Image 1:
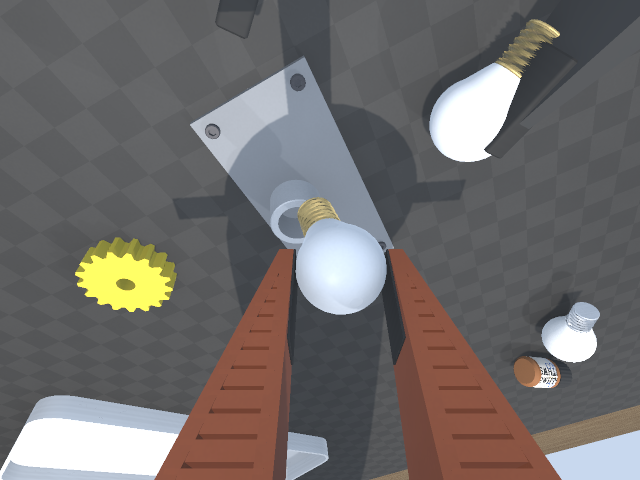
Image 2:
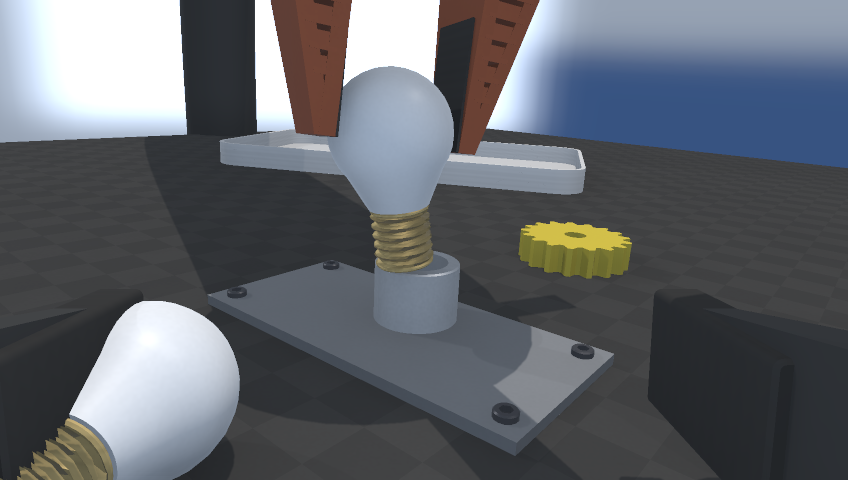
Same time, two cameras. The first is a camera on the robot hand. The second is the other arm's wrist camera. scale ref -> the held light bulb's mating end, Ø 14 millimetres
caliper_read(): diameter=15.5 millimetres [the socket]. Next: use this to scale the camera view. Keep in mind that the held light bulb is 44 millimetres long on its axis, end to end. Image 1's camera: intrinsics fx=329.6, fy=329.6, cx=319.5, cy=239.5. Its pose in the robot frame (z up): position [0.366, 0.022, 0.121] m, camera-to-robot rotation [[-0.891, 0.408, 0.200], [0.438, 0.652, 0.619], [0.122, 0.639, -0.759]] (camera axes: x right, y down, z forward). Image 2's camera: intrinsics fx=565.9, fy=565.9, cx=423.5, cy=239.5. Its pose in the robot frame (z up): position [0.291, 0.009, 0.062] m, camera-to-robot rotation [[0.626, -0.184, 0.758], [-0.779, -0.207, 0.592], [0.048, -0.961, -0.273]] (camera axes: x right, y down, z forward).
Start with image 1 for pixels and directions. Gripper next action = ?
Tilt the held light bulb's rear end 9 degrees left, pivoting on its leading end. Shift the held light bulb 6.9 mm left and 5.8 mm away from the camera. Then slide it straight in.
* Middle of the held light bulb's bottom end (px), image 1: (314, 212)
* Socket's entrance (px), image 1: (298, 223)
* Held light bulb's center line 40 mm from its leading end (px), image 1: (350, 290)
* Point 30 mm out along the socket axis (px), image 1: (304, 279)
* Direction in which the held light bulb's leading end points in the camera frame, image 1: [-0.27, -0.62, 0.73]
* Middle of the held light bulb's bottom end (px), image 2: (405, 262)
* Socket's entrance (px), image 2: (417, 261)
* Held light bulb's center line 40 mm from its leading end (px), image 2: (386, 88)
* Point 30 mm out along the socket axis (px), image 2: (423, 141)
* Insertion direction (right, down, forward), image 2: [-0.05, 0.96, 0.27]
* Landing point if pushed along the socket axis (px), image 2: (404, 271)
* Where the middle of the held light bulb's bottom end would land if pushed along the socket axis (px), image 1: (314, 208)

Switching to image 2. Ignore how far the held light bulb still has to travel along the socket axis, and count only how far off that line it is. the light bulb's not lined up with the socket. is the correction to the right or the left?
to the right
